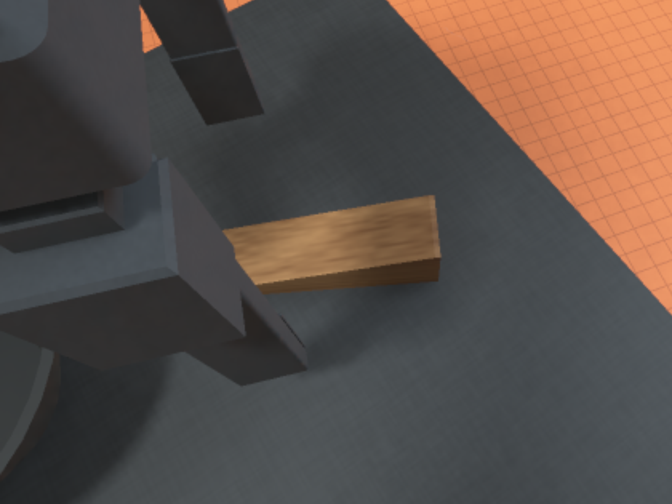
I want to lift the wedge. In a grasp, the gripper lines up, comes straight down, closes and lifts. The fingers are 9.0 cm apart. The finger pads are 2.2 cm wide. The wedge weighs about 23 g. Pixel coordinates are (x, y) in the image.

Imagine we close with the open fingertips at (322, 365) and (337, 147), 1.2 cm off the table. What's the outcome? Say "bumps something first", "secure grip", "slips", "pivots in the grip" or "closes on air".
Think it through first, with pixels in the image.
Way in: clear.
The fingers overlap it by 0.7 cm from their tips.
Width at the pads: 2.6 cm
Once gripped, the pads press on it head-on.
Weight: about 23 g
Center of mass: (331, 251), 0.1 cm horizontally from the middle of where it's gripped
The pads can hold that.
Answer: secure grip
